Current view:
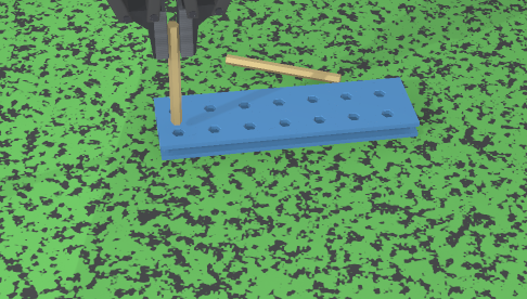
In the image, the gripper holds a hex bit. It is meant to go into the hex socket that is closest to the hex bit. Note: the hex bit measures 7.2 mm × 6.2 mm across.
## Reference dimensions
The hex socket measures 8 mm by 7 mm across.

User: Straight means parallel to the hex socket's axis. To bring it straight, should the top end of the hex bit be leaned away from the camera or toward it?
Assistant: Lean it 10 degrees away from the camera.
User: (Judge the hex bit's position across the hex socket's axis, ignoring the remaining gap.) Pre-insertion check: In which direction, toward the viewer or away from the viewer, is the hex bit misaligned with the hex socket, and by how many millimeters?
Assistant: Away from the viewer, 4 mm
